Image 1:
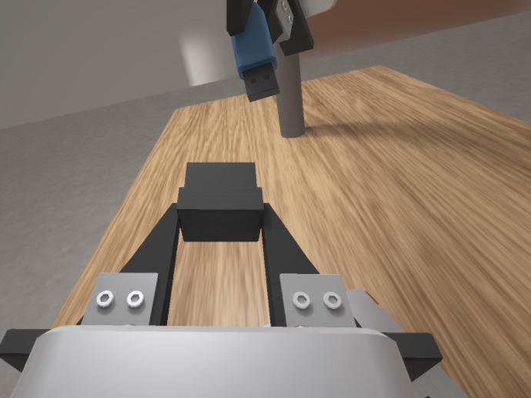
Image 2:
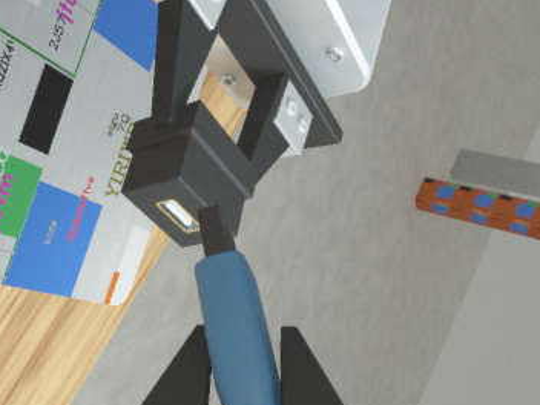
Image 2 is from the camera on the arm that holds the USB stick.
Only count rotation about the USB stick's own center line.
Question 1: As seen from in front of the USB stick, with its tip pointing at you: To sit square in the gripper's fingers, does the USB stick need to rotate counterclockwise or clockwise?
counterclockwise
